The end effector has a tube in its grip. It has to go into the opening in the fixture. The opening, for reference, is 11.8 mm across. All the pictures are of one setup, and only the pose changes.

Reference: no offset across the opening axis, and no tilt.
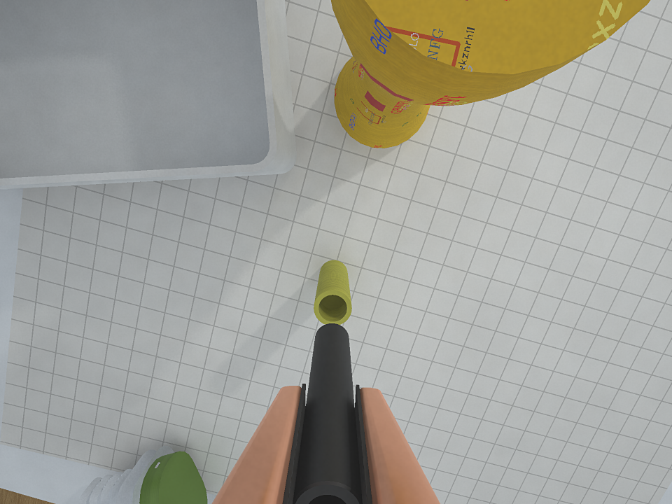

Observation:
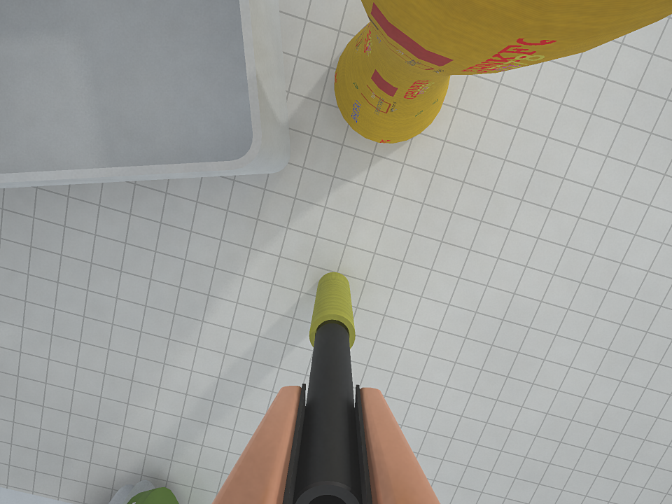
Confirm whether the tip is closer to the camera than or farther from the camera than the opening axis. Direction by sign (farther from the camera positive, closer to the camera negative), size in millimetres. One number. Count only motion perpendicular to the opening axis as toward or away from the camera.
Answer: 0.0
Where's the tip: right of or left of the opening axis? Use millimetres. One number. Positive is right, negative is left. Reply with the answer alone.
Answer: -0.1
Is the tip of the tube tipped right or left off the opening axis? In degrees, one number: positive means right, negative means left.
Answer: -0.1
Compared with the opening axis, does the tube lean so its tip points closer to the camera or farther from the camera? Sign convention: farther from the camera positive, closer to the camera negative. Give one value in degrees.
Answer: 0.0
